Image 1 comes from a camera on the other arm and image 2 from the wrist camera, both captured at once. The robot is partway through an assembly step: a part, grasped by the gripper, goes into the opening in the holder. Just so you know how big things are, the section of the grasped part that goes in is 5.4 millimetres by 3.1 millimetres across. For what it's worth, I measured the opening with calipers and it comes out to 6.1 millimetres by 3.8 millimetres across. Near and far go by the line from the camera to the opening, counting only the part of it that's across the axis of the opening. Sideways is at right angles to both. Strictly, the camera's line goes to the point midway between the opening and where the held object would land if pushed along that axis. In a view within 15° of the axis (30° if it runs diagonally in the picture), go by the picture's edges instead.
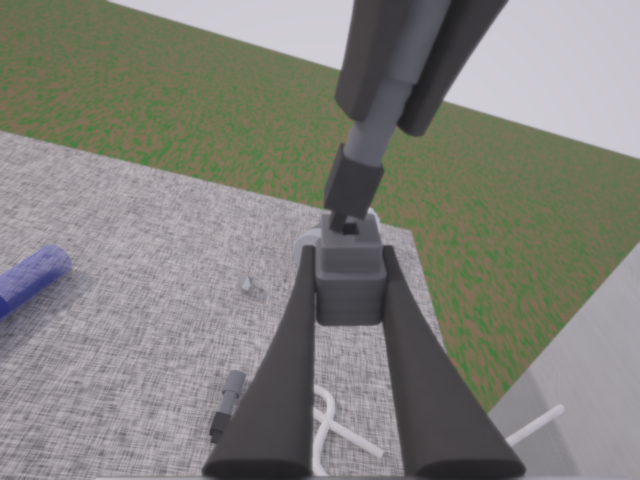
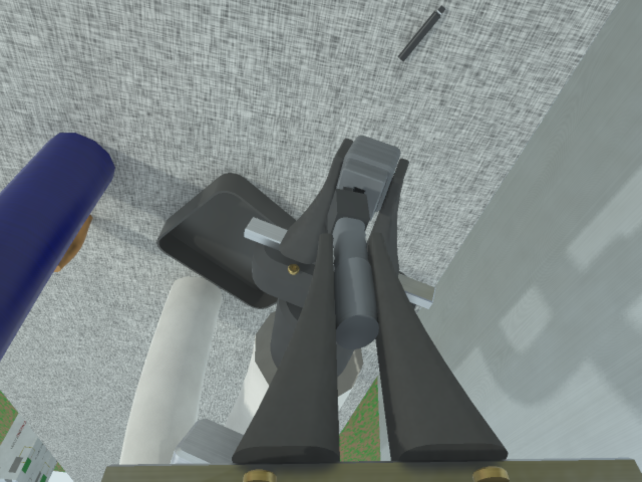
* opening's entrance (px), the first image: (349, 228)
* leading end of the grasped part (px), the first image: (334, 226)
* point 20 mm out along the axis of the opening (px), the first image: (352, 148)
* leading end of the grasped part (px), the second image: (345, 193)
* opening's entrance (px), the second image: (357, 196)
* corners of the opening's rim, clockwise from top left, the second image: (353, 186), (365, 190), (360, 205), (349, 201)
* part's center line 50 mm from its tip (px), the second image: (355, 316)
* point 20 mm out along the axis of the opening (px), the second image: (340, 231)
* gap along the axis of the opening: 0.7 mm
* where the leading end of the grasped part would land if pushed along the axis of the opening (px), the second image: (346, 192)
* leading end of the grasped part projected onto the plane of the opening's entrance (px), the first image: (334, 228)
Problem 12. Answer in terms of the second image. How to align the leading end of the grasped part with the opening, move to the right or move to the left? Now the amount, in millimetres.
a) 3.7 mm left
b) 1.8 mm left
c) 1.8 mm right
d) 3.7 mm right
d
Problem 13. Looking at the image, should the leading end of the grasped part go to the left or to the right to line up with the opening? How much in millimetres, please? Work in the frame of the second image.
right, 3.7 mm
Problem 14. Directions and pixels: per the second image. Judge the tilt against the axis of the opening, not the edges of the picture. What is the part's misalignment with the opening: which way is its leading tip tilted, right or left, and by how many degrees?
Left, 18 degrees
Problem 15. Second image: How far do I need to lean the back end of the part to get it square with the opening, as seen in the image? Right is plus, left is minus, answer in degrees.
-18°
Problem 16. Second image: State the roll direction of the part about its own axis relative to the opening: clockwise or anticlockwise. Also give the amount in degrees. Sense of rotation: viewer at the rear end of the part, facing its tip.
clockwise, 2°
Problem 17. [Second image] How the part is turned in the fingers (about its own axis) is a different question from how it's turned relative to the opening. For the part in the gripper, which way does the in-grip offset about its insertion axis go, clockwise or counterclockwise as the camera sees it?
clockwise
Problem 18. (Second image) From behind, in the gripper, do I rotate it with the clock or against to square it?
against
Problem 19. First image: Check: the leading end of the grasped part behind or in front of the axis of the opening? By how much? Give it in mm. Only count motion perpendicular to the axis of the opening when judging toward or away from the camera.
in front, 0.3 mm
